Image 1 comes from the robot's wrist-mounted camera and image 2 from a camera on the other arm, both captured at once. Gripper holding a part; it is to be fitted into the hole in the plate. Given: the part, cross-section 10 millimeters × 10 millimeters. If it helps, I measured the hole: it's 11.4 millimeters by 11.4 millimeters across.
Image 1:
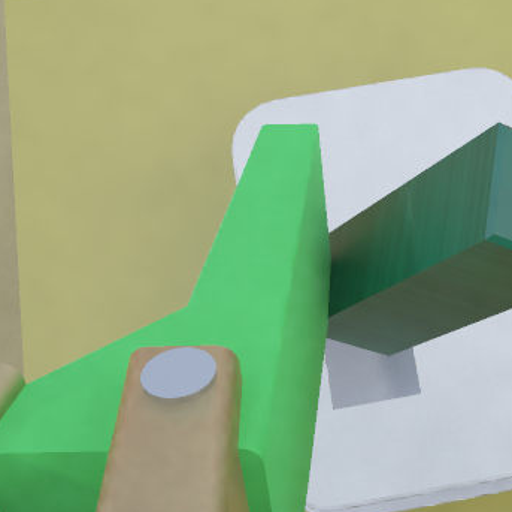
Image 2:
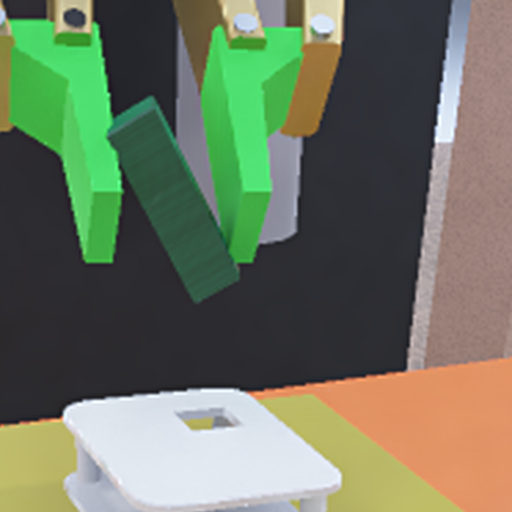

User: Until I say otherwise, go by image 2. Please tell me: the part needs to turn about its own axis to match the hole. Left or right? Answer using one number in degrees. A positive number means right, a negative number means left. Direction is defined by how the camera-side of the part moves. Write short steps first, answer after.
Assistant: Across its bottom, its midline runs from [196, 295] to [237, 272]
Matched to the hole, that would run from [197, 296] to [235, 270]
So it's rolled about 19° left
=> 19
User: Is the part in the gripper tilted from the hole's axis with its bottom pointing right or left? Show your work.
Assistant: Bottom at [216, 283]
30 mm back along its center line: [141, 138]
If it were straight, that would be at [223, 114]
The difference has a component of 81.2 px left
At about 5.47 px/mm, that's 81.2 / 5.47 = 14.8 mm
Its back end leans asin(14.8 / 30) = 30° that way, so its bottom points right
=> right
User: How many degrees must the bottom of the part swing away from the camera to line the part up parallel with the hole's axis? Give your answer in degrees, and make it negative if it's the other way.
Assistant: -5
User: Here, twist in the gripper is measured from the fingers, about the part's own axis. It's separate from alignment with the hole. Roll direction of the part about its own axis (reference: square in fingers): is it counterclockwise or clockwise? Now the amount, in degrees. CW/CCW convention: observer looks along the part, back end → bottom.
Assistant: clockwise, 10°
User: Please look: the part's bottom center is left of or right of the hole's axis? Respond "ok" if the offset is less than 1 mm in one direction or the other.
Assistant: ok
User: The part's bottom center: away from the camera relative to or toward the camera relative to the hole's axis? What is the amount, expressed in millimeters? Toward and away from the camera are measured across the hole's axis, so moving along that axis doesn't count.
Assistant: away, 0.2 mm
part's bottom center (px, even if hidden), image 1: [352, 298]
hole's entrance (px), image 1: [370, 358]
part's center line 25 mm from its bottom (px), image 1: [481, 232]
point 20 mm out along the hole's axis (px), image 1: [360, 316]
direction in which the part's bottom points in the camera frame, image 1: [-0.51, 0.27, 0.82]
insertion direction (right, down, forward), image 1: [-0.01, 0.34, 0.94]
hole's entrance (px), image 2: [208, 418]
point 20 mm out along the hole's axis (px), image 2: [212, 321]
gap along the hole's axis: 27.2 mm
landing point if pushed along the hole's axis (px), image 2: [211, 418]
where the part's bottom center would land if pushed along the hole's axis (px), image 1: [366, 359]
